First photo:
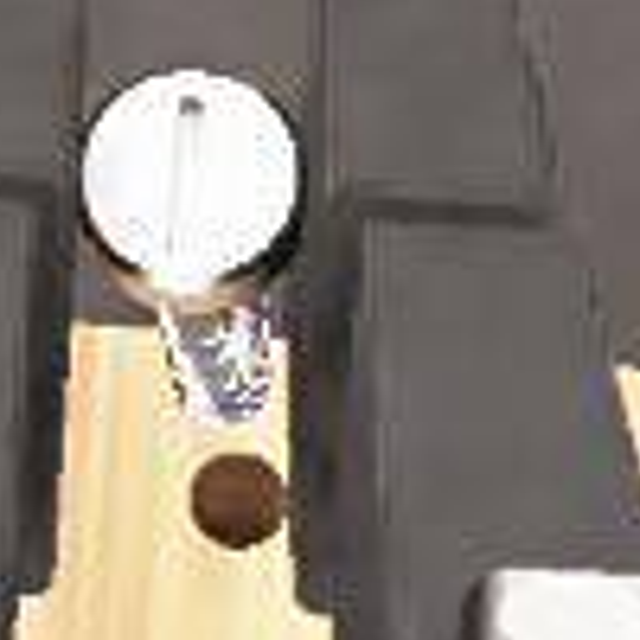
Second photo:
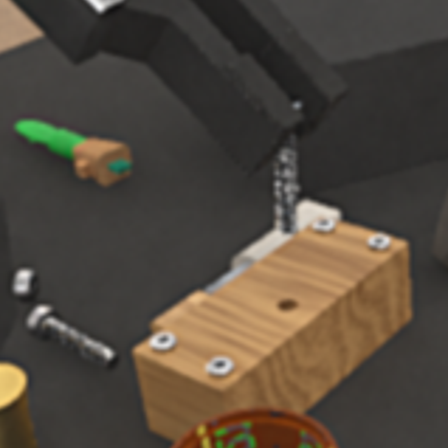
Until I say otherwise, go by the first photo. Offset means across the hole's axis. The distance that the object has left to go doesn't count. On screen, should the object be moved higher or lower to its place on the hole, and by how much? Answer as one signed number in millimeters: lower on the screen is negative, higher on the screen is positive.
-1.6 mm
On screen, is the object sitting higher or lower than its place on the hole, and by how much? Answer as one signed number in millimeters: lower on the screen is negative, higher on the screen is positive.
+1.6 mm
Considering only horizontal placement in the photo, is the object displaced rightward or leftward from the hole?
It's displaced leftward.
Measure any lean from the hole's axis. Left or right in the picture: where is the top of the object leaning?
Left
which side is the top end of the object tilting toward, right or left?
left
